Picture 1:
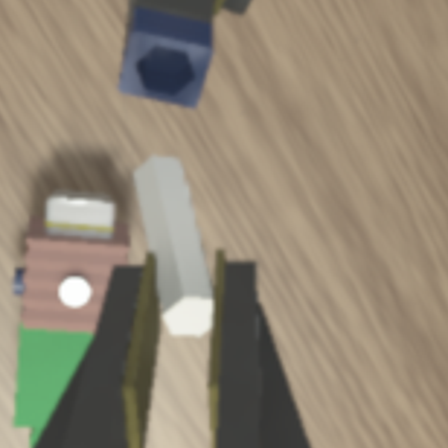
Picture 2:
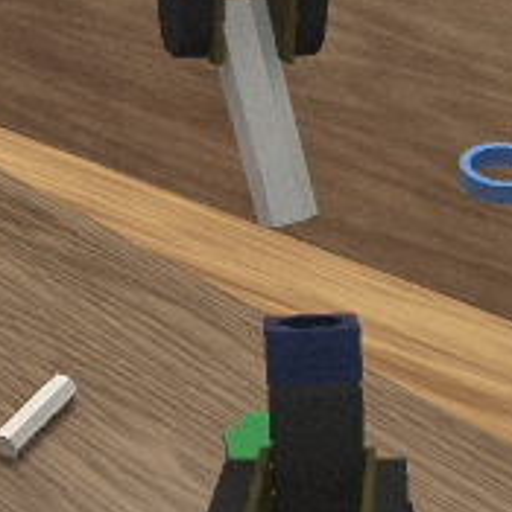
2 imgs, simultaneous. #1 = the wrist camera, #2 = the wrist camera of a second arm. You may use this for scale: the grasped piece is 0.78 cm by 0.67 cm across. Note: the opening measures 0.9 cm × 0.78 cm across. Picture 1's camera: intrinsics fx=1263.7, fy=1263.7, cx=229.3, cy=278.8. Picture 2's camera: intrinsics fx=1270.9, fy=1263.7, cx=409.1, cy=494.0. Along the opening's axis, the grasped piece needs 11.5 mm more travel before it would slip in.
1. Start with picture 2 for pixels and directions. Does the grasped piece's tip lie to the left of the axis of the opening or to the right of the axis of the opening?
Left
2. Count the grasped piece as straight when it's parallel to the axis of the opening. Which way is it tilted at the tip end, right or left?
right
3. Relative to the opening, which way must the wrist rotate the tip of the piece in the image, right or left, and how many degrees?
Left, 12 degrees
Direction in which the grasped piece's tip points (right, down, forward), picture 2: [0.22, 0.92, 0.32]
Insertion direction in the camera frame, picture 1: [0.00, -0.68, 0.74]
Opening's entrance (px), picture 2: (311, 322)
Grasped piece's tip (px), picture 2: (289, 221)
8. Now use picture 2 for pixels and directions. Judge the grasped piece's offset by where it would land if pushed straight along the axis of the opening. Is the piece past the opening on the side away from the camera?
Yes
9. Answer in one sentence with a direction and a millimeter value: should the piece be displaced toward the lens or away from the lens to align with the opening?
It should be displaced 9.6 mm toward the lens.
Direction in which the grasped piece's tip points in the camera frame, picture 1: [-0.19, -0.71, 0.68]
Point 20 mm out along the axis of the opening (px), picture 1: (159, 155)
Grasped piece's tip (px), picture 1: (159, 175)
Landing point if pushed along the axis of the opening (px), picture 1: (163, 127)
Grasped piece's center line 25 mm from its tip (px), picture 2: (238, 21)
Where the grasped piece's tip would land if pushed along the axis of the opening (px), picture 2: (293, 308)
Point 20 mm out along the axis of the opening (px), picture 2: (303, 158)
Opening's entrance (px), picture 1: (165, 71)
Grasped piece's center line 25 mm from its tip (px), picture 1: (189, 303)
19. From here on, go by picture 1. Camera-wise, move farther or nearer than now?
Nearer
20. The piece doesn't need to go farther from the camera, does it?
No, it doesn't.
